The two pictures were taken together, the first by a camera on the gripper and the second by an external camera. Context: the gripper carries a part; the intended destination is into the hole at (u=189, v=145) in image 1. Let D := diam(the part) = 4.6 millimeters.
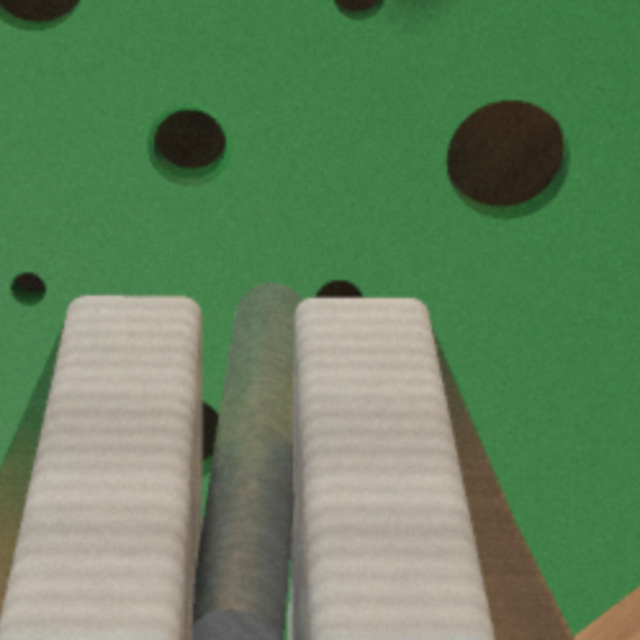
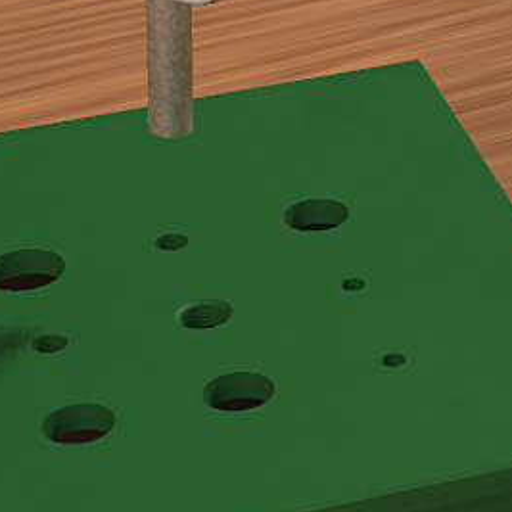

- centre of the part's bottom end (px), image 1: (271, 315)
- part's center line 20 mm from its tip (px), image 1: (254, 467)
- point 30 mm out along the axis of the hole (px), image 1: (173, 281)
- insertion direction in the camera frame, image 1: [0.01, -0.31, 0.95]
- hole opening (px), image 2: (203, 313)
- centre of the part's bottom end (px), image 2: (170, 128)
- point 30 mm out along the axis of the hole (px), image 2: (174, 58)
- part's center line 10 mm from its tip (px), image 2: (169, 40)
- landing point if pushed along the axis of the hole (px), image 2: (187, 274)
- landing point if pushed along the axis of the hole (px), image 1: (269, 232)

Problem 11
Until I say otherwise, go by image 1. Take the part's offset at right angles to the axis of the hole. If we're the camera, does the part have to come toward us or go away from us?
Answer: toward us
